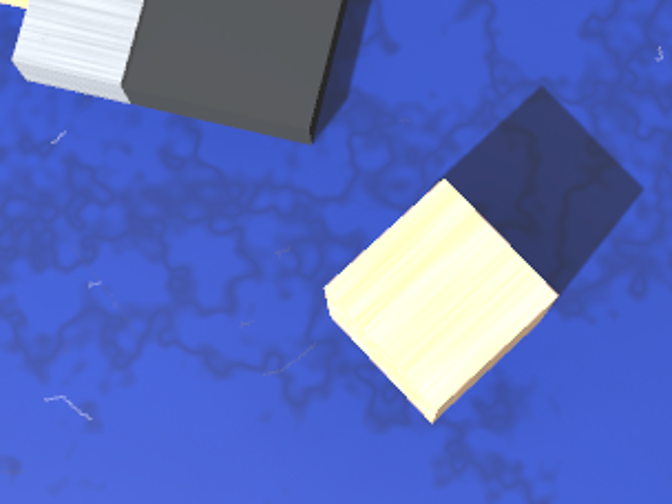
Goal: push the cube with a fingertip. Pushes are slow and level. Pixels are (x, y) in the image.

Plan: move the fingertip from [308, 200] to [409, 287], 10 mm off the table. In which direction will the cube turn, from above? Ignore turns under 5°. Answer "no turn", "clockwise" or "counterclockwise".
no turn
